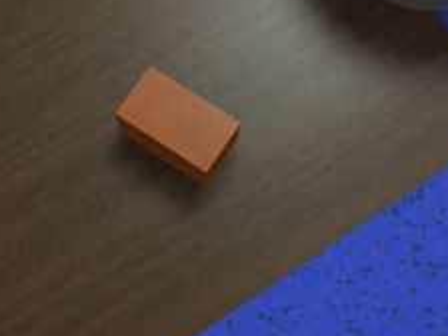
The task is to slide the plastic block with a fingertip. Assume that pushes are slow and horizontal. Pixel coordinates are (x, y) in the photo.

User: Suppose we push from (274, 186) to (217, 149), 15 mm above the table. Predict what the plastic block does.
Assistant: It slides along with almost no turn.
